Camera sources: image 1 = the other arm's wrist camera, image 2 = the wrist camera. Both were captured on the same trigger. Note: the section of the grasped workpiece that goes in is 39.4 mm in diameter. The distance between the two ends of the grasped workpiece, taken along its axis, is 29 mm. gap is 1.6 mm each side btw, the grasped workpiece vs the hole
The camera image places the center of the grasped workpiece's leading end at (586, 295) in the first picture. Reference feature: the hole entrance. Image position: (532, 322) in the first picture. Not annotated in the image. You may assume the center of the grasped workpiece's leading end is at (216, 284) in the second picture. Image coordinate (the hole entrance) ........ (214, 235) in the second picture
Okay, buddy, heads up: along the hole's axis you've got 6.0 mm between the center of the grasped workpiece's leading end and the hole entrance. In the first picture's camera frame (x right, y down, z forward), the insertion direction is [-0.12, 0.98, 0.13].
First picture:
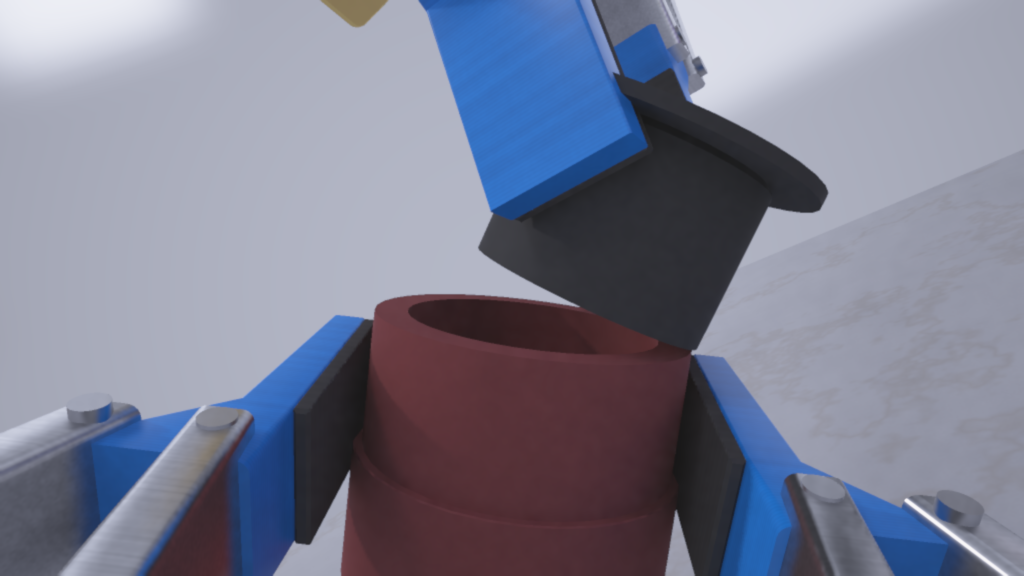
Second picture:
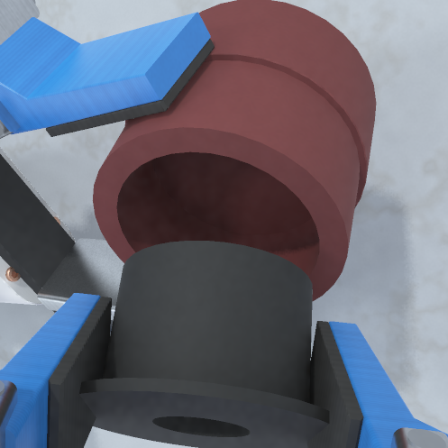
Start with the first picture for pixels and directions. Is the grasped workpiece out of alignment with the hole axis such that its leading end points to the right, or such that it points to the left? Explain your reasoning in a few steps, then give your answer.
Leading end at (586, 295)
20 mm back along its center line: (638, 185)
If it were straight, that would be at (602, 174)
The difference has a component of 36.8 px to the right
At about 6.2 px/mm, that's 36.8 / 6.2 = 5.9 mm
Its rear end leans asin(5.9 / 20) = 17° that way, so its leading end points to the left
Answer: left
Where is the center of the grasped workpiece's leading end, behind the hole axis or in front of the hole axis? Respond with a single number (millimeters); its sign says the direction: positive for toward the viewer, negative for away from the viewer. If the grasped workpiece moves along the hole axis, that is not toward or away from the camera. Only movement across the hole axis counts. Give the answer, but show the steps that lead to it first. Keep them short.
The first picture: leading end at (586, 295), hole at (532, 322)
The second picture: leading end at (216, 284), hole at (214, 235)
Let g be the gap along the axis, d the offset away from the first picture's camera, and s the offset to the right in the first picture
s ≈ 8.3 mm
In the first picture it looks 5.5 mm out along the axis: 0.98 g + 0.18 d - 0.01 s = 5.5
In the second picture it looks 3.8 mm across the axis (right is positive): 0.78 d + 0.63 s = 3.8
Solving: g = 6.0 mm, d = -1.8 mm
Answer: 1.8
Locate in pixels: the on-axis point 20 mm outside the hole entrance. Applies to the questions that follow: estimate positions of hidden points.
(547, 205)
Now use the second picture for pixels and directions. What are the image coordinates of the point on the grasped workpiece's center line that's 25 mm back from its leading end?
(203, 405)
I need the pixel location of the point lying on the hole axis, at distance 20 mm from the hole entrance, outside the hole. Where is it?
(186, 312)
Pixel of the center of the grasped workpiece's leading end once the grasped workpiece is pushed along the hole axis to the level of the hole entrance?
(223, 263)
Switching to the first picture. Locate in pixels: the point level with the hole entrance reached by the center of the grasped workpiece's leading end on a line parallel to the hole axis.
(581, 331)
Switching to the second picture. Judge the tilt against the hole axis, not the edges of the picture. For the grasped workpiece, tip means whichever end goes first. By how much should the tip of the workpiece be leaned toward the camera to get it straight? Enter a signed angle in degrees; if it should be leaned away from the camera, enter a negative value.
-13°
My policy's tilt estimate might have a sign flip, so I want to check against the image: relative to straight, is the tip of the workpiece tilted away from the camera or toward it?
The tip is tilted toward the camera.
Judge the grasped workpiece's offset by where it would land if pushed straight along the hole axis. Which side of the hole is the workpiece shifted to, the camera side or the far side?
The far side, 7.7 mm.
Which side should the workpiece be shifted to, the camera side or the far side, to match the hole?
The camera side, 7.7 mm.
